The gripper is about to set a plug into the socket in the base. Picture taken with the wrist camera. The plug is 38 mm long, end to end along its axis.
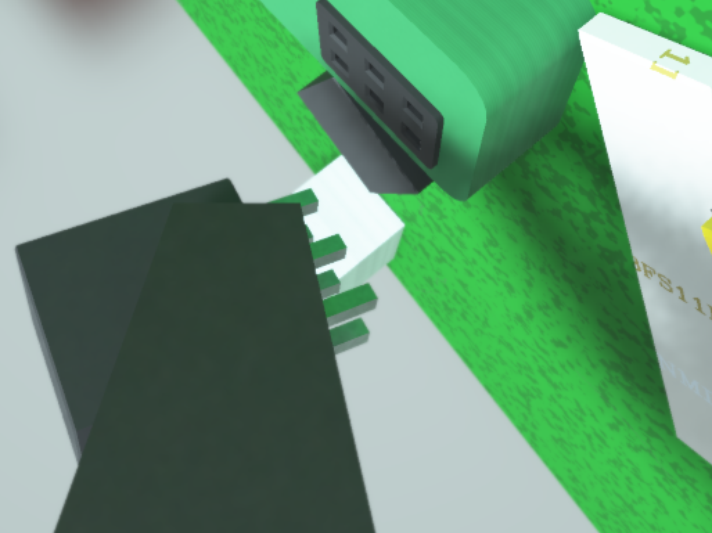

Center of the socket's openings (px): (374, 86)
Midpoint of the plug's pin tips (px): (338, 263)
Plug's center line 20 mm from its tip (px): (195, 316)
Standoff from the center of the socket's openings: 0.021 m
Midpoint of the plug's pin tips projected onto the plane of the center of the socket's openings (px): (457, 166)
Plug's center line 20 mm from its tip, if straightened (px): (217, 362)

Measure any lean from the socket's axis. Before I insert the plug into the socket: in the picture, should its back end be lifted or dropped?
Dropped

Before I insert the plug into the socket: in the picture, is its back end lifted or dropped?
Lifted

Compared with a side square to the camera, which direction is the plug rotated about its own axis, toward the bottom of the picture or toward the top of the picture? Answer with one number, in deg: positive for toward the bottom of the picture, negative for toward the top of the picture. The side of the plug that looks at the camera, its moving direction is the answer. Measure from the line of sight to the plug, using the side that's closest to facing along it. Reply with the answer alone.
-29.4

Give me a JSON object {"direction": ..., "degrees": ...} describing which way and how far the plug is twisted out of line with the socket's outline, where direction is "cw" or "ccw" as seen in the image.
{"direction": "ccw", "degrees": 10.6}

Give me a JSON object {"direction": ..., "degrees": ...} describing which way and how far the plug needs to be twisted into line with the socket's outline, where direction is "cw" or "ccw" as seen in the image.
{"direction": "cw", "degrees": 10.6}

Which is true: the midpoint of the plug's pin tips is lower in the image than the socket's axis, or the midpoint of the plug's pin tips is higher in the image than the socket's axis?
Lower

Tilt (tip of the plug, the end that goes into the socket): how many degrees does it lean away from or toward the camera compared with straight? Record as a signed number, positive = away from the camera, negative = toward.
10.1°

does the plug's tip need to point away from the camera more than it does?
no

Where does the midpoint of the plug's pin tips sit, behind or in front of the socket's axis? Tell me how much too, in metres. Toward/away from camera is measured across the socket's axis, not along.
0.007 m in front

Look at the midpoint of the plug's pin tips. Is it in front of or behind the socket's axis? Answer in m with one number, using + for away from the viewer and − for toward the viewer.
-0.007
